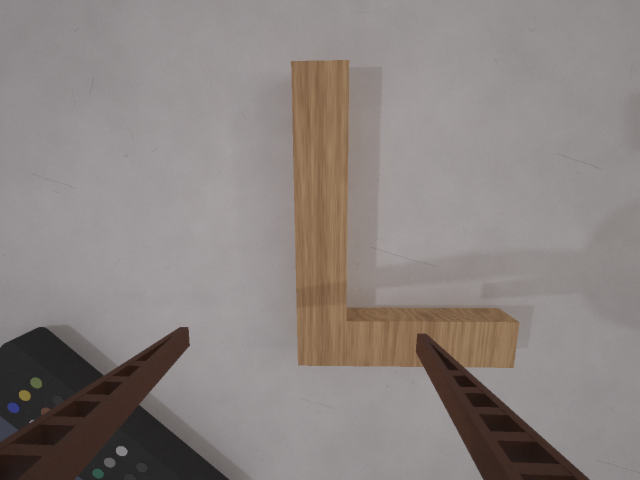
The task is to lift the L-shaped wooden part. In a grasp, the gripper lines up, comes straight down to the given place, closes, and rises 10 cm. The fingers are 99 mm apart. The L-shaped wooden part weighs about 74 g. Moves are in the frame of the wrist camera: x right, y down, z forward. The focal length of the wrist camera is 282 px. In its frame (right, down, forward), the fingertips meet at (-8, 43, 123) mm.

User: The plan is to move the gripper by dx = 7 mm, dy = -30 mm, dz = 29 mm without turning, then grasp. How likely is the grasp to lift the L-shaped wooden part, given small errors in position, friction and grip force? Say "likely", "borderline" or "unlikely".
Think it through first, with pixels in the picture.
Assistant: Open fingertips: (226, 262) and (410, 266)
Their height above the table: 15 mm
Way in: clear.
The fingers overlap it by 3 mm from their tips.
Width at the pads: 26 mm
Once gripped, the pads press on it head-on.
Weight: about 74 g
Center of mass: (361, 268), 22 mm horizontally from the middle of where it's gripped
The pads can hold that.
Answer: likely

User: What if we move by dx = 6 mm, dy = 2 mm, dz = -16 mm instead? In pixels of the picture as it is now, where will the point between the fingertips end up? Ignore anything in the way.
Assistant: (315, 359)
